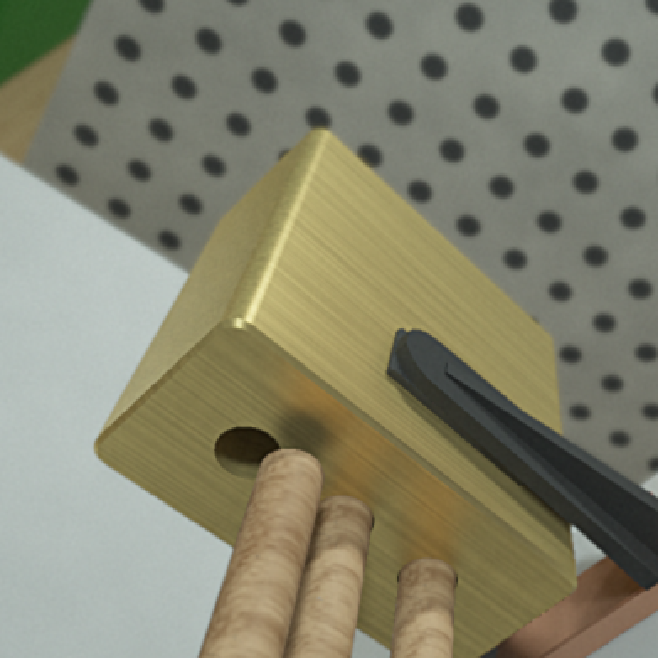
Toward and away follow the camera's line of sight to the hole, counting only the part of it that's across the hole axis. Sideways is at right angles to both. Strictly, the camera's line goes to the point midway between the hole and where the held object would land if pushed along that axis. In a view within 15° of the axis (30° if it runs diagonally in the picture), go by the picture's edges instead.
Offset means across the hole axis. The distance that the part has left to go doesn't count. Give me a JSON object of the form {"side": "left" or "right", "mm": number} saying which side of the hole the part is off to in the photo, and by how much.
{"side": "right", "mm": 6.5}
